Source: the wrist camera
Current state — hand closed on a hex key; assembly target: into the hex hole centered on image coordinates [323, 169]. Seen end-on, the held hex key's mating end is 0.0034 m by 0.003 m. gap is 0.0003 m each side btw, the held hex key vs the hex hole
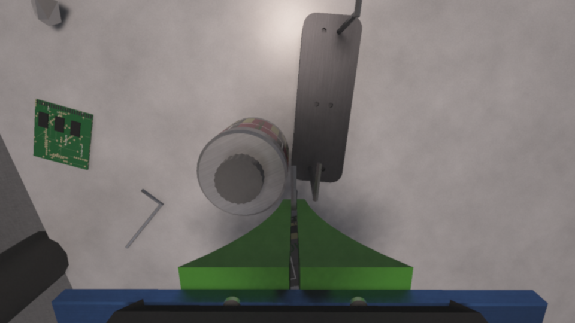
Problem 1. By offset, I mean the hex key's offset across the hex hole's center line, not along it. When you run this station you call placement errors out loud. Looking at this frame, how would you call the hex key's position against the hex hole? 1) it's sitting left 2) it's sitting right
1
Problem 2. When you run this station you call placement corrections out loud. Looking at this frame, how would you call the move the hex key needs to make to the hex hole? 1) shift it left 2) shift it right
2
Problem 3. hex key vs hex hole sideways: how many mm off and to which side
24.1 mm, left
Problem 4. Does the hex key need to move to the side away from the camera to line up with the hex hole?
No
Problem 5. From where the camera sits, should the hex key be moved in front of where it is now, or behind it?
in front
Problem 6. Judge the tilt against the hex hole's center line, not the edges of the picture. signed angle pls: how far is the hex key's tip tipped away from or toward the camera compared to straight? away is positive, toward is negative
+15°
